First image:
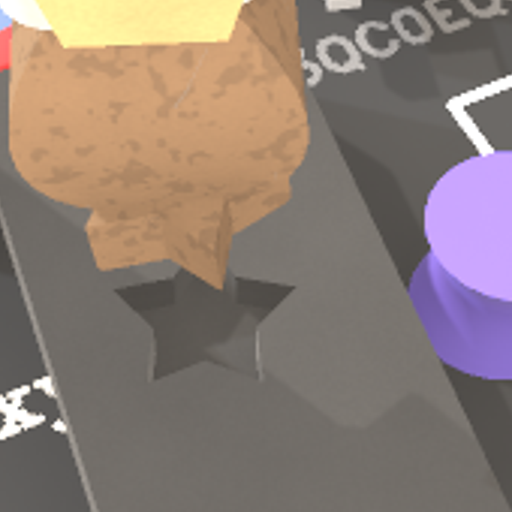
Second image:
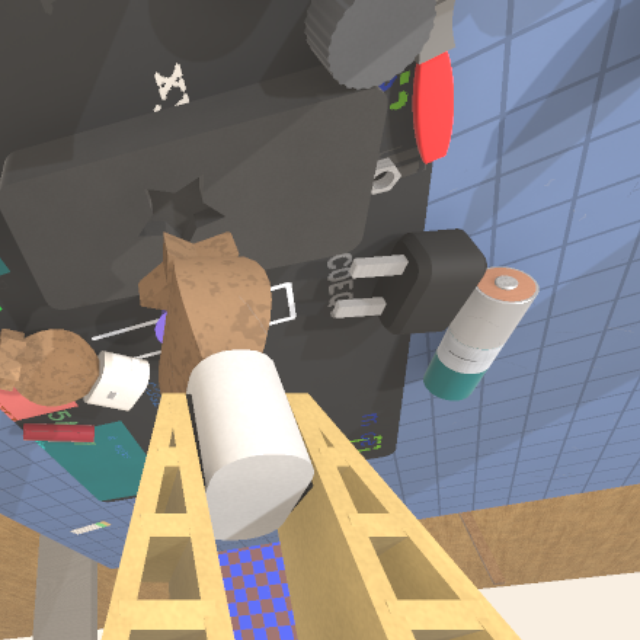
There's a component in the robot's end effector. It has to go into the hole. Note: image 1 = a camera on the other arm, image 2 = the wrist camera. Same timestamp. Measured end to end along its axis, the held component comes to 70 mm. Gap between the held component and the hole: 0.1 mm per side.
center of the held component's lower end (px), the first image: (185, 212)
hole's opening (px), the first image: (204, 313)
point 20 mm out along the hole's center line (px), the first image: (201, 240)
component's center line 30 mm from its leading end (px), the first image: (155, 70)
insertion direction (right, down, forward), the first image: [-0.01, 0.53, 0.85]
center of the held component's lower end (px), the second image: (189, 267)
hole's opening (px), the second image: (179, 215)
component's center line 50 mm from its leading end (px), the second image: (226, 411)
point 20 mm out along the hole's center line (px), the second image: (186, 255)
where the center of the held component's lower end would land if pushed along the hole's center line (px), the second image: (178, 209)
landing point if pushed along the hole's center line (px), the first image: (191, 317)

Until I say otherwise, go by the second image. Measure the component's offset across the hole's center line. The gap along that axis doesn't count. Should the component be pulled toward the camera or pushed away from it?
pushed

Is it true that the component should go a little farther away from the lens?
Yes

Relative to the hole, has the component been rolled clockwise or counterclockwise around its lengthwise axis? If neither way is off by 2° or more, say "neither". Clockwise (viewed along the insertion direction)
clockwise

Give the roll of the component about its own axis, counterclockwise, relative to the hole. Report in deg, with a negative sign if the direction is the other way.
-16

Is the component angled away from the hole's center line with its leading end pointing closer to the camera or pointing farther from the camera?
farther
